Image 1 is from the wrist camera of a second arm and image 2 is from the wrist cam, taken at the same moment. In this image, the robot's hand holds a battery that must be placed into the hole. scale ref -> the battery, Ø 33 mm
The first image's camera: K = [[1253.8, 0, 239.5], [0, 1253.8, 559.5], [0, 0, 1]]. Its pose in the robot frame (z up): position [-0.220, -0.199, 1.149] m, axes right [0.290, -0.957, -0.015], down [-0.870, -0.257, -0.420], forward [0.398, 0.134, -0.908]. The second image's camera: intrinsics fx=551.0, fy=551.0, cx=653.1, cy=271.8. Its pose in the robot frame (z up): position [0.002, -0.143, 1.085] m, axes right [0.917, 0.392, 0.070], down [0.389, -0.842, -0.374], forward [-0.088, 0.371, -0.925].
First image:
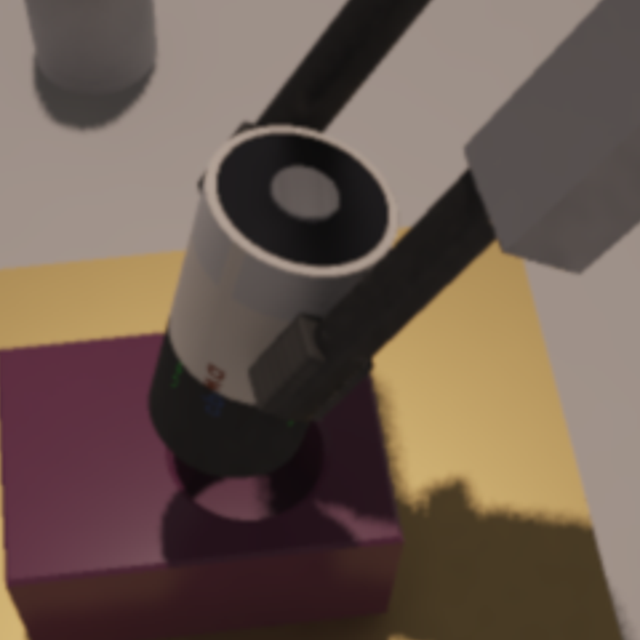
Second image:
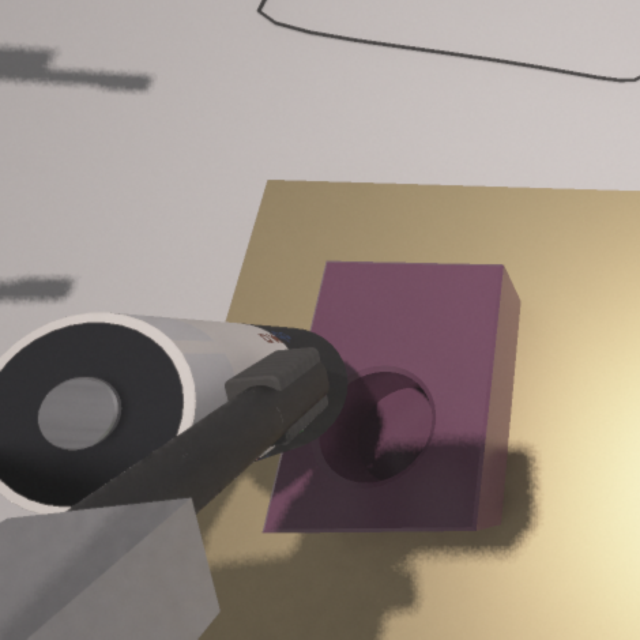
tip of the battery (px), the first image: [226, 411]
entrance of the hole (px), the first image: [248, 448]
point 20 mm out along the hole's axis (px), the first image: [247, 403]
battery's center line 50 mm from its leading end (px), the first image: [287, 243]
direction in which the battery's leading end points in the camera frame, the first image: [-0.22, 0.48, 0.85]
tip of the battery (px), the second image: [284, 388]
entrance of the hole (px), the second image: [374, 424]
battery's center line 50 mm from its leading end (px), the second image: [137, 406]
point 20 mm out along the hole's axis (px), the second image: [347, 416]
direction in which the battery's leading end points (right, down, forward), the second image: [-0.12, 0.14, 0.98]
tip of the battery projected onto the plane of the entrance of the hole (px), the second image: [342, 407]
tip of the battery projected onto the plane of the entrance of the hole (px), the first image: [230, 492]

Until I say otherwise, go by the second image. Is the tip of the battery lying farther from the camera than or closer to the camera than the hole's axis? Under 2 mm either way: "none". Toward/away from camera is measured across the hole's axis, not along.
farther

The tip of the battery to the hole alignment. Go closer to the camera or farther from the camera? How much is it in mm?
closer, 12 mm

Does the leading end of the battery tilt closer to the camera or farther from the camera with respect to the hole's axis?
farther

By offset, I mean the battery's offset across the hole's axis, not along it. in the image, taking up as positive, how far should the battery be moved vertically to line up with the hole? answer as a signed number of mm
-2 mm

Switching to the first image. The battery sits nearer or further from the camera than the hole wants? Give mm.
Nearer, 12 mm.

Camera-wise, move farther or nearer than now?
Farther
